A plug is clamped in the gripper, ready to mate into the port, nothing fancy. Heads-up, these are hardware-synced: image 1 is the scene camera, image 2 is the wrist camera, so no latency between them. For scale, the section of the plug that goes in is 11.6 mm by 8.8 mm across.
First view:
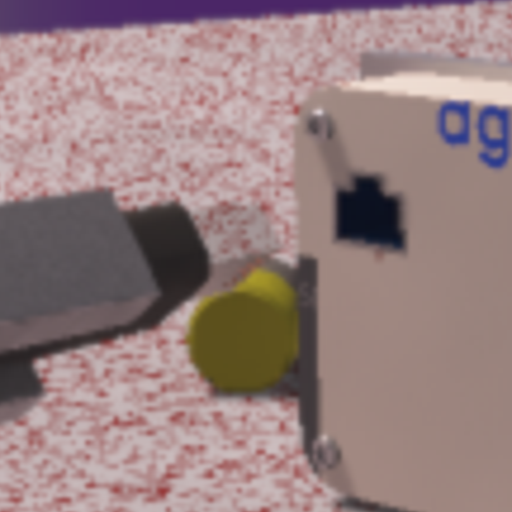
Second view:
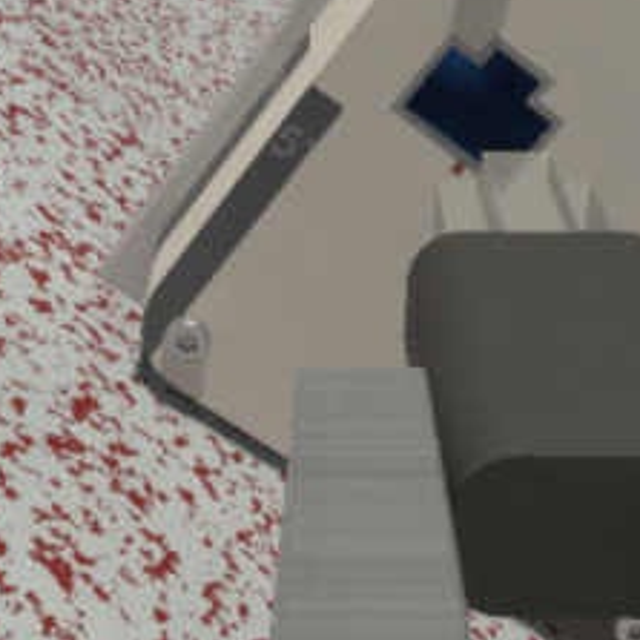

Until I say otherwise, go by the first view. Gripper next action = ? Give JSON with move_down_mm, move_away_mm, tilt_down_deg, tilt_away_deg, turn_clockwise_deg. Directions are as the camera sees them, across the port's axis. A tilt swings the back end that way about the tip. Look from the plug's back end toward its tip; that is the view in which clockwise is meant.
{"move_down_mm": 0.0, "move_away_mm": 0.0, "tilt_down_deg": 0, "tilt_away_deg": 0, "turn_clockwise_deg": 36}
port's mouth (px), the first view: (368, 218)
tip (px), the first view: (247, 246)
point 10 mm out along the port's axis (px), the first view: (319, 230)
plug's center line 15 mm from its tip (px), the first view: (163, 265)
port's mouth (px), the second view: (477, 114)
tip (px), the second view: (509, 219)
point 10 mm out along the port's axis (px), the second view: (489, 154)
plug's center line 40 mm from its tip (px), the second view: (595, 510)
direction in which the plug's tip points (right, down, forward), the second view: [0.01, -0.55, 0.83]
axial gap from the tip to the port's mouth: 23.8 mm
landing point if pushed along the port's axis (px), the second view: (478, 114)
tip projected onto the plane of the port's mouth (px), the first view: (369, 218)
